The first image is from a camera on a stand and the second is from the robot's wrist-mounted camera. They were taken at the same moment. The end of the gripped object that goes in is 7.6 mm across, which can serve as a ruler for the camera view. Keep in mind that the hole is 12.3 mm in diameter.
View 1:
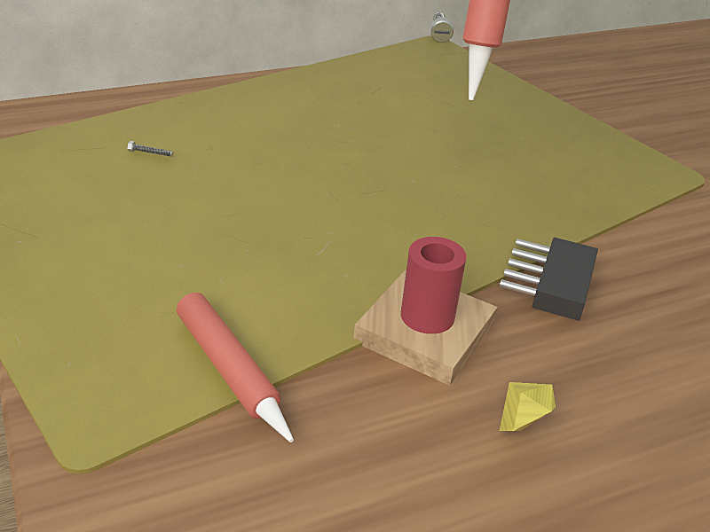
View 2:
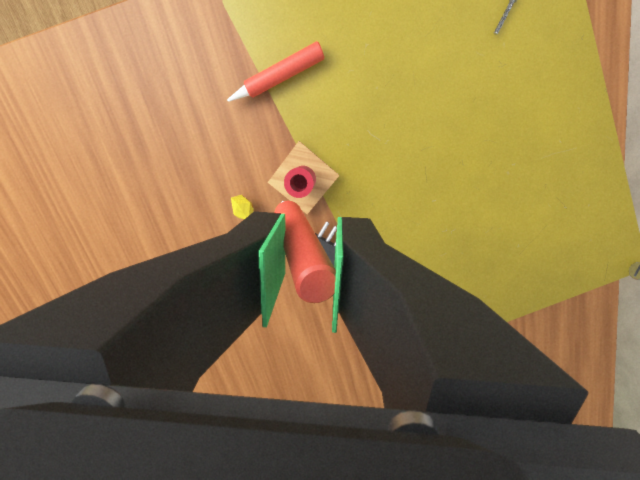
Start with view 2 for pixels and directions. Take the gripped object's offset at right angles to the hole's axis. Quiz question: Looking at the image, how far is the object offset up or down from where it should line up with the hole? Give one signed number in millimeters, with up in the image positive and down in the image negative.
-2.8 mm

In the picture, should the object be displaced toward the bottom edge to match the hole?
No

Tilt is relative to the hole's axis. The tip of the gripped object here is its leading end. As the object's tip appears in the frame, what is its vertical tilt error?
Tip tilted up

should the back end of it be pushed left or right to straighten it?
left

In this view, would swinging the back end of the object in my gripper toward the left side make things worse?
No

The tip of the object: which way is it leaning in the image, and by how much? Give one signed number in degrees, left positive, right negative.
16°
